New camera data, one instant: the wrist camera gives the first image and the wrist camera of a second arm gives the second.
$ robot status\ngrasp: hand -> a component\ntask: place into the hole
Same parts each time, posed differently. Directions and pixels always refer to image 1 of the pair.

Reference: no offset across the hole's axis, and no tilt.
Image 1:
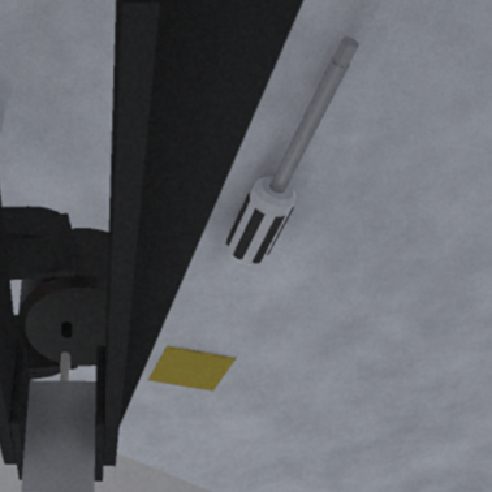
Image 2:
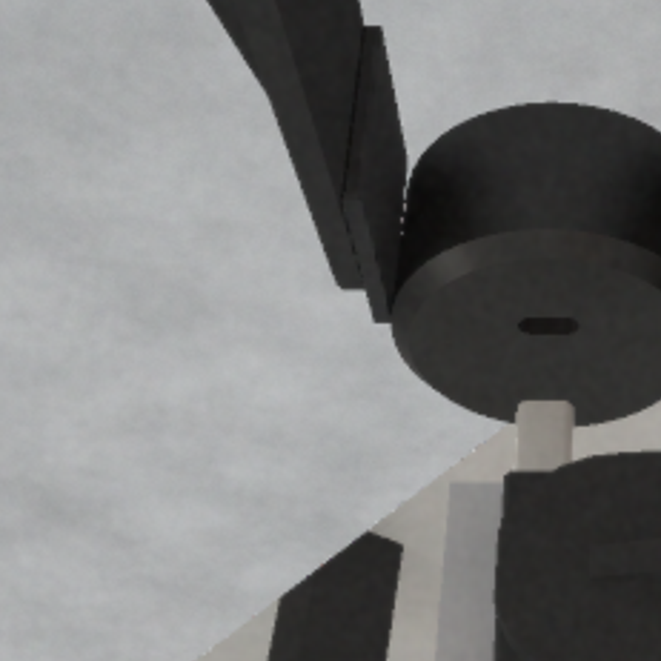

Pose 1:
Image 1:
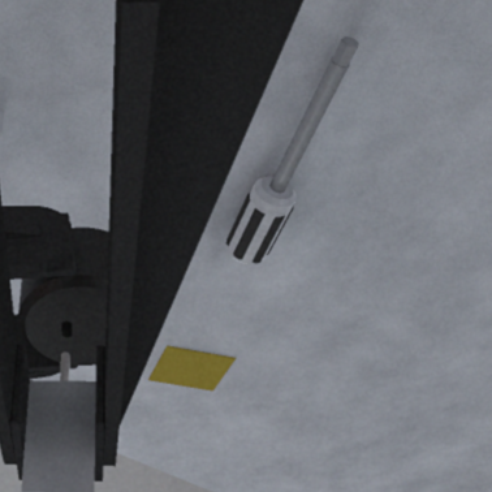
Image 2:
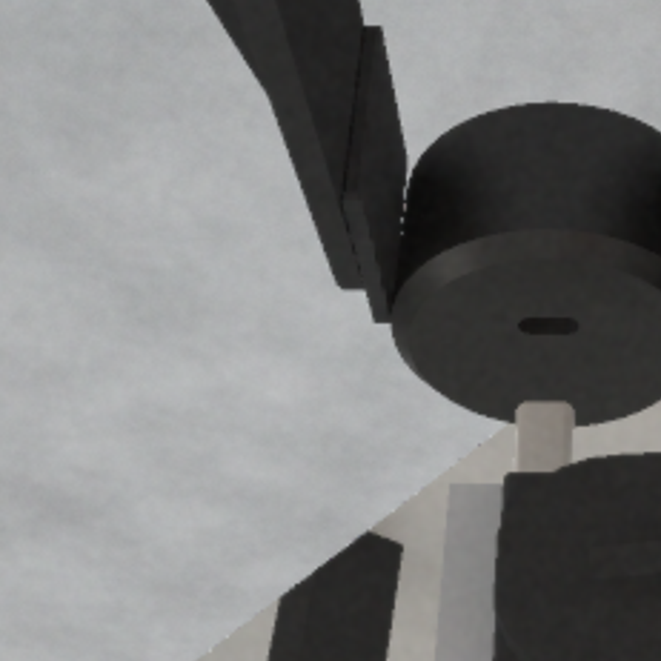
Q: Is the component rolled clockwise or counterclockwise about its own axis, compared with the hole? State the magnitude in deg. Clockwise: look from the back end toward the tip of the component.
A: 0 deg

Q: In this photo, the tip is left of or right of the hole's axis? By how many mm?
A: 0.0 mm
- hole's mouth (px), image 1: (66, 329)

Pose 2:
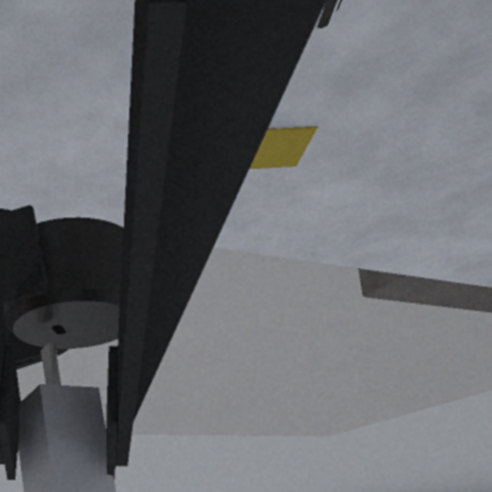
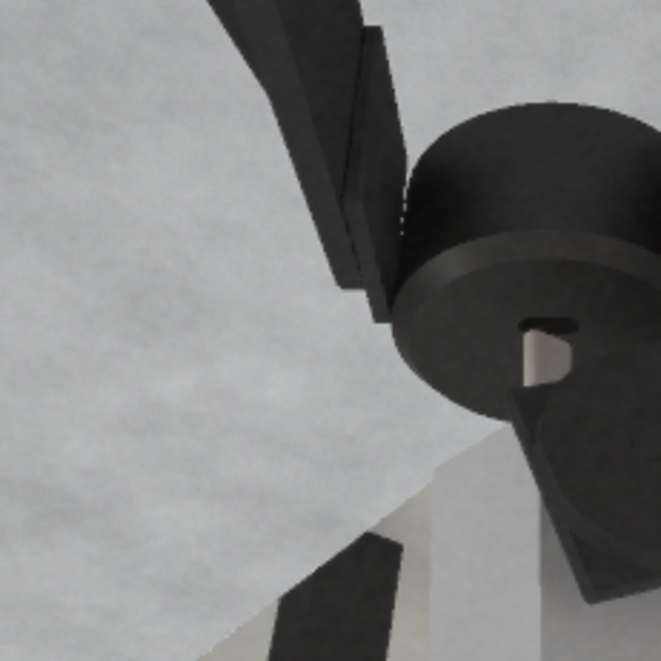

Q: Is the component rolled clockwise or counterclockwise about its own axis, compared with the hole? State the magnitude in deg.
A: 42 deg clockwise

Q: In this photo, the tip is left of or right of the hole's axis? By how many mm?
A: 3.1 mm left
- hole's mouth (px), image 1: (58, 329)

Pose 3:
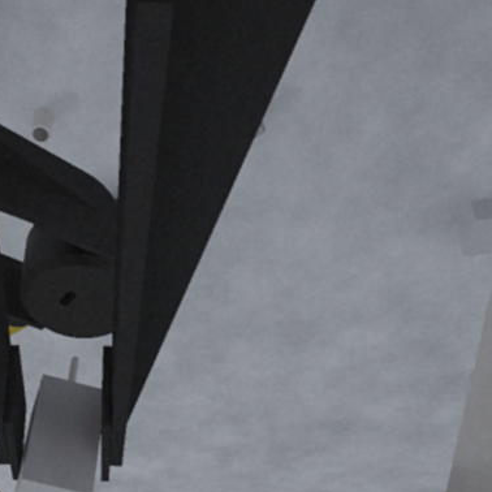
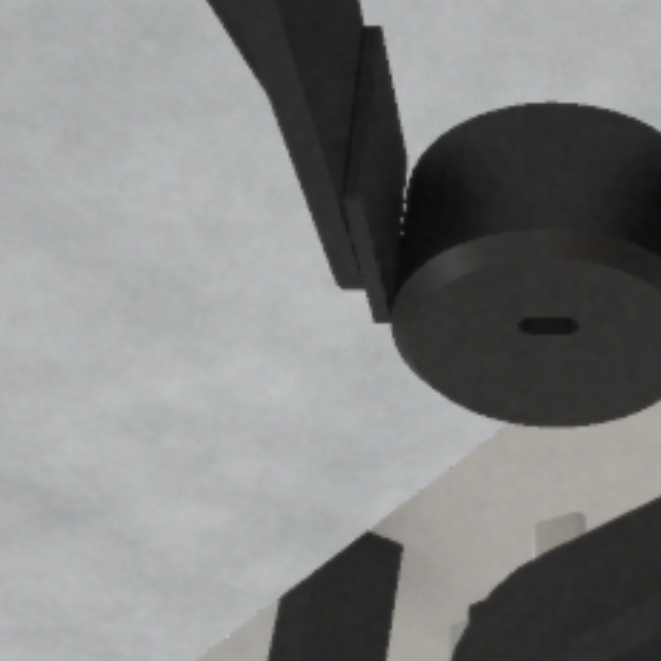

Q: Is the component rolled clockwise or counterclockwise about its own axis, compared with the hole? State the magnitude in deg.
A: 20 deg counterclockwise

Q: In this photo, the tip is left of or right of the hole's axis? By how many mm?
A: 3.2 mm right
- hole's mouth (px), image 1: (67, 298)
